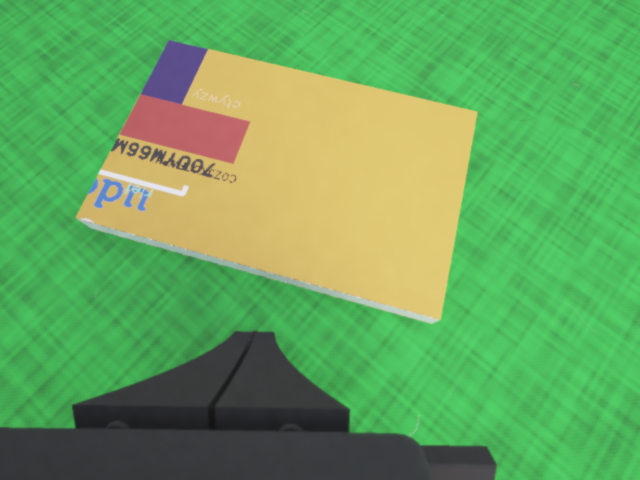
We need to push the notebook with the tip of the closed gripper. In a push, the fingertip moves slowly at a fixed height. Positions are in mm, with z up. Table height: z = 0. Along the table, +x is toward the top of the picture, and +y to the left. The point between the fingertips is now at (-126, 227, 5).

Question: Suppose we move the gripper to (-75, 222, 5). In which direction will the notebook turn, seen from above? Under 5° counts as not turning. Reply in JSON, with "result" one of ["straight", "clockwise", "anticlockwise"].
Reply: {"result": "straight"}
